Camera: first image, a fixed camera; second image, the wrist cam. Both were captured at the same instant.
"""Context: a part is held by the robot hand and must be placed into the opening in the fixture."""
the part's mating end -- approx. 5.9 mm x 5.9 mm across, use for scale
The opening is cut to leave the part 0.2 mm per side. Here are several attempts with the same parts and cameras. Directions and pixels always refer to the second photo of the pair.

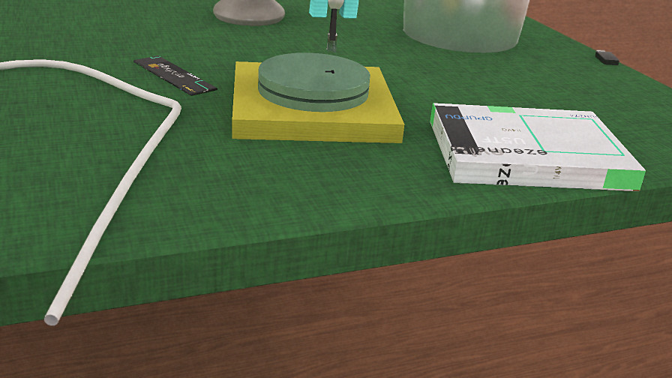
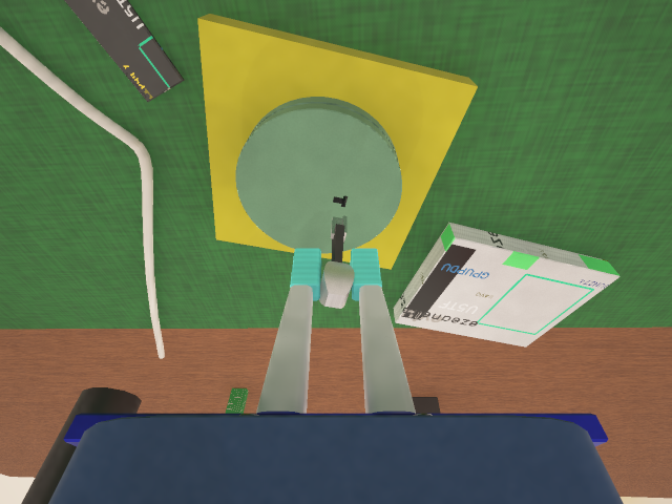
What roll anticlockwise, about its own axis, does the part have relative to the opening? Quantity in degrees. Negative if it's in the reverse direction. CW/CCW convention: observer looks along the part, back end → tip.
0
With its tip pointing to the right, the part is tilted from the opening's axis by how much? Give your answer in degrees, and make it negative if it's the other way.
0
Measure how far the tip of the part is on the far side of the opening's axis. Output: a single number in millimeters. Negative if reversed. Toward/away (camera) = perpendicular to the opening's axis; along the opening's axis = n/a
0
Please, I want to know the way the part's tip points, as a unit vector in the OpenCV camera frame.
[0.04, -0.68, 0.73]
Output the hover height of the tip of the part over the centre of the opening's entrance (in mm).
15 mm

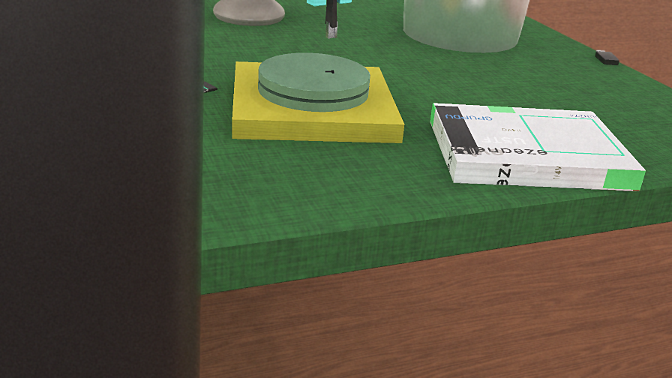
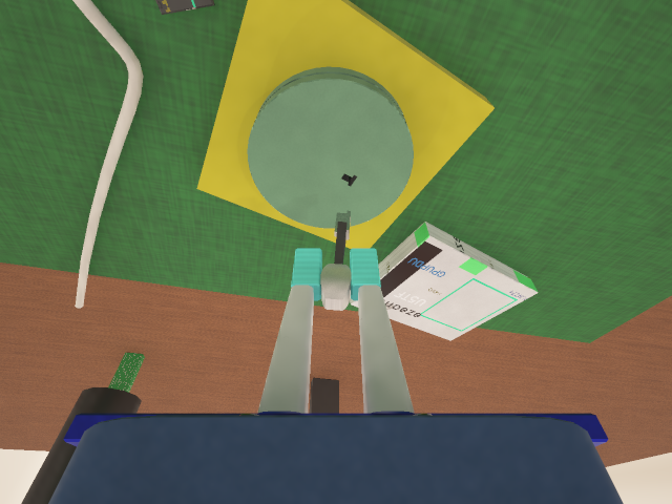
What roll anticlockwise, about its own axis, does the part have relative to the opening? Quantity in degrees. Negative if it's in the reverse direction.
29
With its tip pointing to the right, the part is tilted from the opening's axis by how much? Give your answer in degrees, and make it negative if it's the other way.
5
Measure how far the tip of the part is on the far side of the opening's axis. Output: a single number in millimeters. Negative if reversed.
2
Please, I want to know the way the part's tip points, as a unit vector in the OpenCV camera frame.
[0.09, -0.76, 0.64]
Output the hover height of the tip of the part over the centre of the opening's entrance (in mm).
25 mm

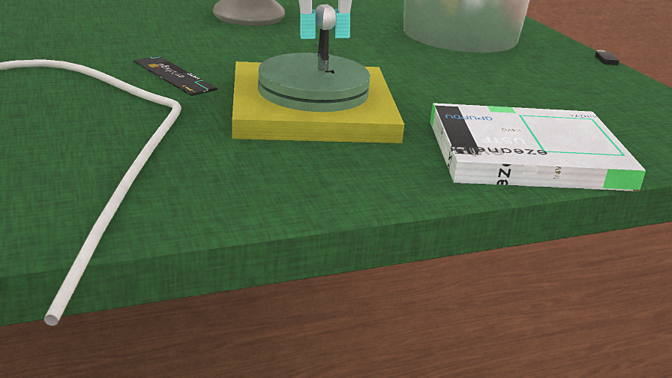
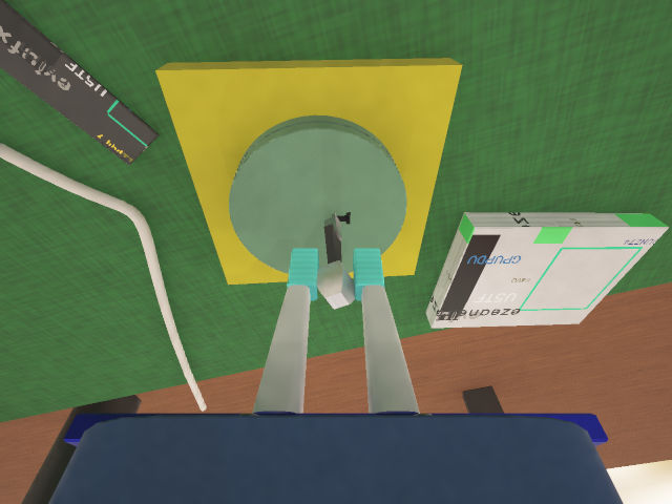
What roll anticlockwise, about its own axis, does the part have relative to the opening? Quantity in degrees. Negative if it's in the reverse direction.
24
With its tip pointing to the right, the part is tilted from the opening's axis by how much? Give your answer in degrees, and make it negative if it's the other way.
1
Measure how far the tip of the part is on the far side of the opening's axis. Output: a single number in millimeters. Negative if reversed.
-1
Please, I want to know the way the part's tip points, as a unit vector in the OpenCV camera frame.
[-0.05, -0.68, 0.73]
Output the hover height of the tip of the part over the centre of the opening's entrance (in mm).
1 mm

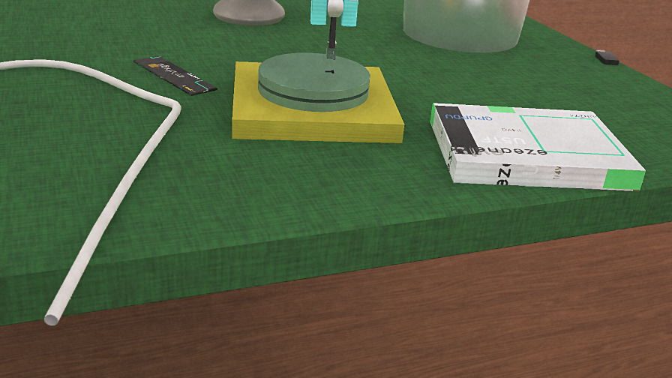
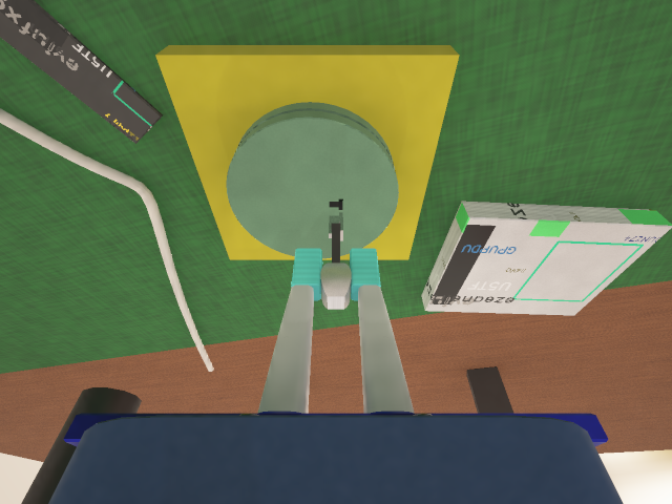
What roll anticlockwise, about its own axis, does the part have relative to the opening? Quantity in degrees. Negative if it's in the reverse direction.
0
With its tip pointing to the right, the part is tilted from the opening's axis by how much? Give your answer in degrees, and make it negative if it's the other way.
0
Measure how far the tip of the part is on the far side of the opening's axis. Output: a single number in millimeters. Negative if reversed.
0
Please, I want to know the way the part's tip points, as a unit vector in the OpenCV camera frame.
[0.00, -0.72, 0.69]
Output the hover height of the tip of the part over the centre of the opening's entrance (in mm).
9 mm

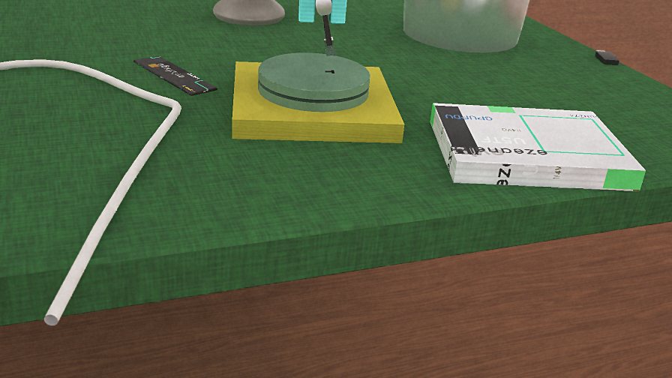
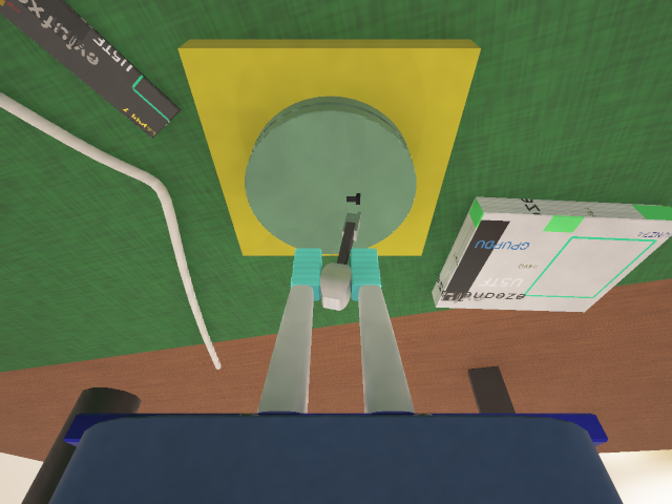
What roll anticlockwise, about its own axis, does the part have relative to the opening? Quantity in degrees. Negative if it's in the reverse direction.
0
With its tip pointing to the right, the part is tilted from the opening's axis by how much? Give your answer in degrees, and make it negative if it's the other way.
13
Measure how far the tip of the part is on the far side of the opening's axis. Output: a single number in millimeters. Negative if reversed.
0
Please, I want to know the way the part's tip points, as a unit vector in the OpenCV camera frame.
[0.21, -0.75, 0.63]
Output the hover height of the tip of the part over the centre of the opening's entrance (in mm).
12 mm

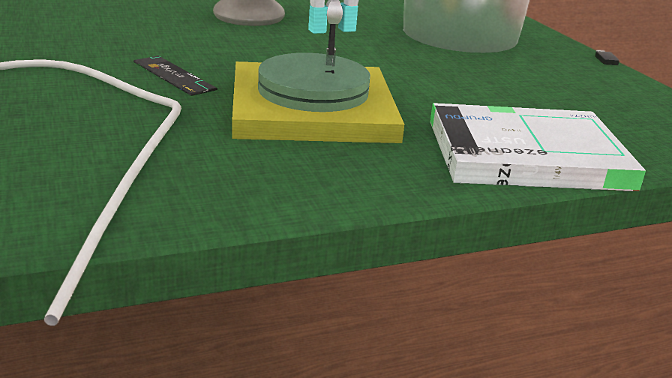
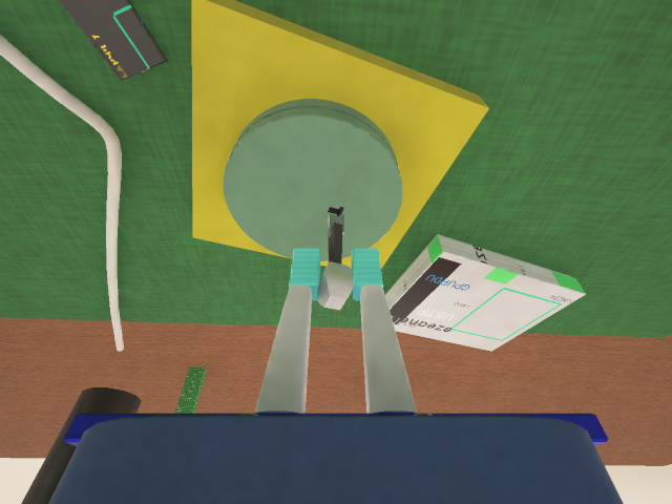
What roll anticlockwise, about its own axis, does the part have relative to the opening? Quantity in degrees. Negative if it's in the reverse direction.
0
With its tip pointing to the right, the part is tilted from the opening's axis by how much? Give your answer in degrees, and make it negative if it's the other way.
0
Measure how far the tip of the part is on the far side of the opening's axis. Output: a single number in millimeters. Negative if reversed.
0
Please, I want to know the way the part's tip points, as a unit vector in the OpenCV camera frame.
[0.00, -0.72, 0.69]
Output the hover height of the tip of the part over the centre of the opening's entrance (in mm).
5 mm
